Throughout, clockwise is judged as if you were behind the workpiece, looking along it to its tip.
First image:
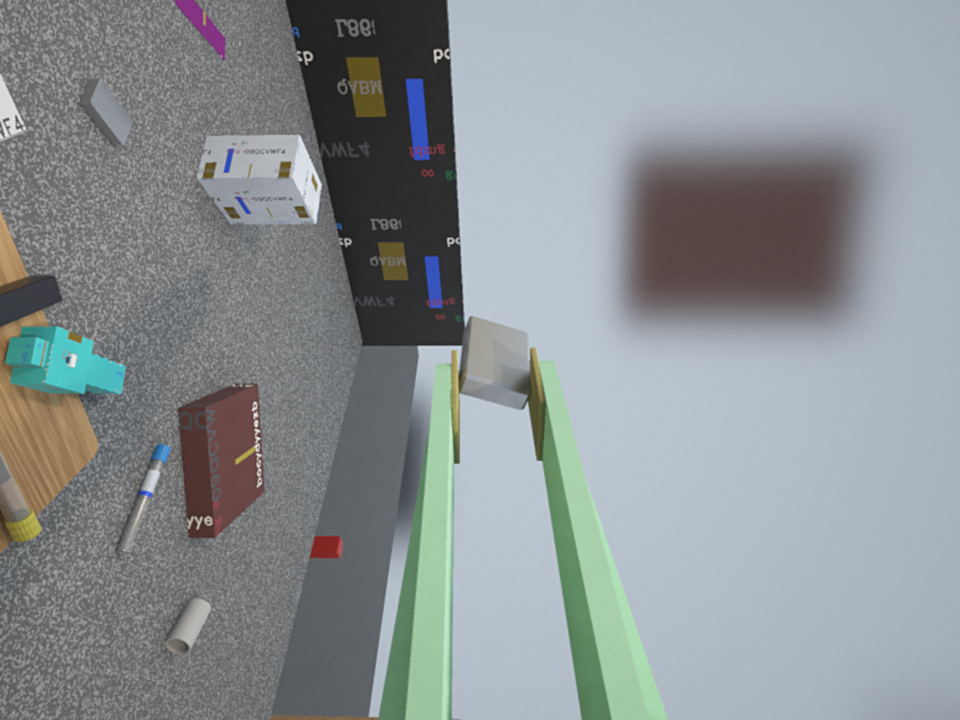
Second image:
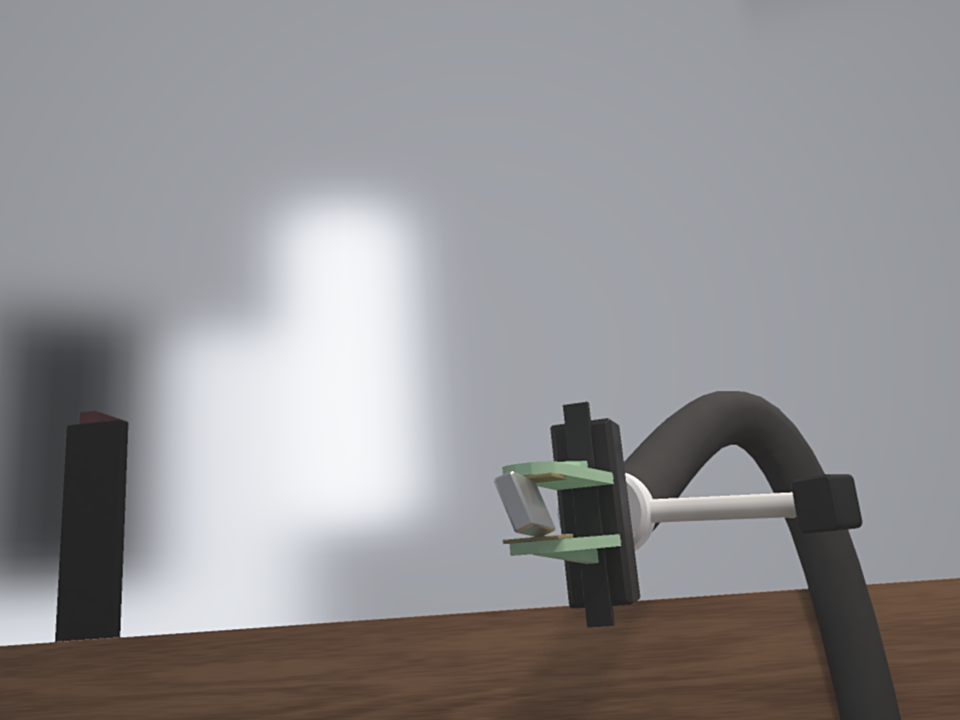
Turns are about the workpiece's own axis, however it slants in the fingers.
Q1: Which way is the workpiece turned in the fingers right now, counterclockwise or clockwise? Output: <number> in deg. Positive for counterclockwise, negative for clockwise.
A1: -19
